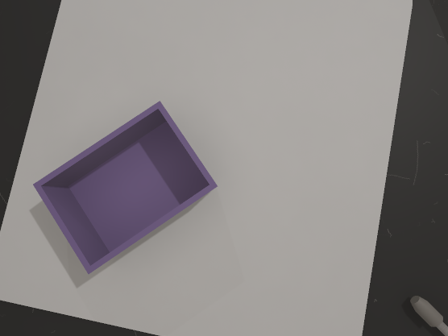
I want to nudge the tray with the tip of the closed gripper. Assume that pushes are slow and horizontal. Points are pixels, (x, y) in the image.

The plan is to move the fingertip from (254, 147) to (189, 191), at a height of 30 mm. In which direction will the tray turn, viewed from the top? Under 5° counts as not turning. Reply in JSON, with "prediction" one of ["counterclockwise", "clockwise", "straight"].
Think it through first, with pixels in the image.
In the image, it goes mostly left.
The center of mass is at (134, 185).
The push's line passes below the center of mass.
Pushing left, below the center of mass, turns it clockwise.
Answer: {"prediction": "clockwise"}
